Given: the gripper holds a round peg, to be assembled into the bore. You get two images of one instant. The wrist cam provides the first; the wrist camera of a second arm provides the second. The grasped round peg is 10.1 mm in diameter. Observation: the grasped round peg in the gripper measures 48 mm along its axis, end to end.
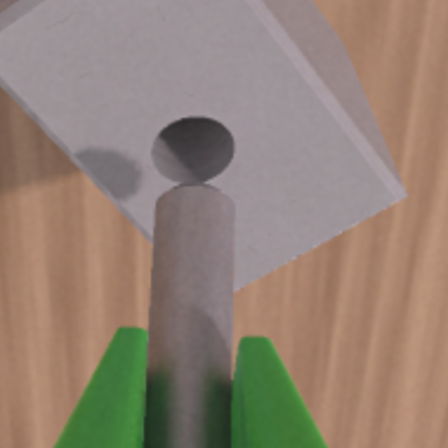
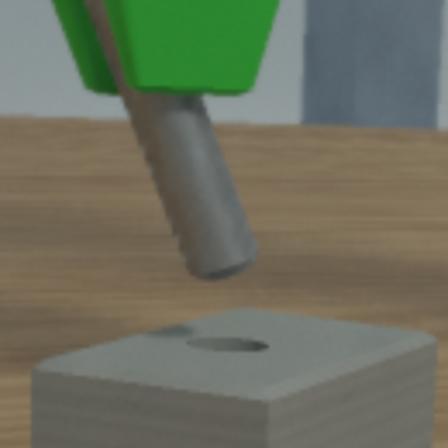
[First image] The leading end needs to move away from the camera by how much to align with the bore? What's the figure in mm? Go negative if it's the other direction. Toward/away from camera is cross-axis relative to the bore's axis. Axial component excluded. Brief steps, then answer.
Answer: The first image: leading end at (195, 196), bore at (193, 150)
The second image: leading end at (228, 272), bore at (227, 344)
Let g be the gap along the axis, d the offset away from the first image's camera, and s the offset to the right in the first image
s ≈ -0.9 mm
In the first image it looks 5.8 mm out along the axis: 0.6 g + 0.8 d = 5.8
In the second image it looks 10.1 mm out along the axis: 0.98 g - 0.11 d - 0.14 s = 10.1
Solving: g = 10.1 mm, d = -0.4 mm
Answer: 0.4
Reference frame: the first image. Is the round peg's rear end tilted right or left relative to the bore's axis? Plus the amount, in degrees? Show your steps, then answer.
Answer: Leading end at (195, 196)
30 mm back along its center line: (186, 418)
If it were straight, that would be at (229, 367)
The difference has a component of 53.7 px left
At about 9.03 px/mm, that's 53.7 / 9.03 = 5.9 mm
Its rear end leans asin(5.9 / 30) = 11° that way, so its leading end points right
Answer: left, 11°
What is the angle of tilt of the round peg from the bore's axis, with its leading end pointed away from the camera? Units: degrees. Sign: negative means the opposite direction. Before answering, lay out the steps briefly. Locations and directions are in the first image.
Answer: If it were straight, the round peg would be seen about 39° from end-on
It's seen about 58° from end-on
Its rear end leans 58 - 39 = 19° farther from the camera, so its leading end points closer to the camera
Answer: -19
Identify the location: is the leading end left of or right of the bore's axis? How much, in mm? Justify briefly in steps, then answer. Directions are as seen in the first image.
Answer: Leading end at (195, 196), bore at (193, 150)
Gap along the axis ≈ 10.1 mm
Pushed straight in, it lands at (186, 150)
Its miss has a component of 6.5 px left
Scale that way ≈ 7.52 px/mm
Offset = 6.5 / 7.52 = 0.9 mm
Answer: left, 0.9 mm
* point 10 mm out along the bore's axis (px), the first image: (202, 196)
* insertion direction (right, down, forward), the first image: [-0.03, -0.62, 0.79]
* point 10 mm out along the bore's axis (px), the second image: (230, 274)
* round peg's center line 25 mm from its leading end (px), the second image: (163, 101)
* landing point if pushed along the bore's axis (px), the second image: (225, 343)
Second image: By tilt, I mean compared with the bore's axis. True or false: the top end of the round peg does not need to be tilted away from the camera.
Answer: False
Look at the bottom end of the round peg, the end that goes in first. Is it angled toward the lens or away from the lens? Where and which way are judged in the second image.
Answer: away
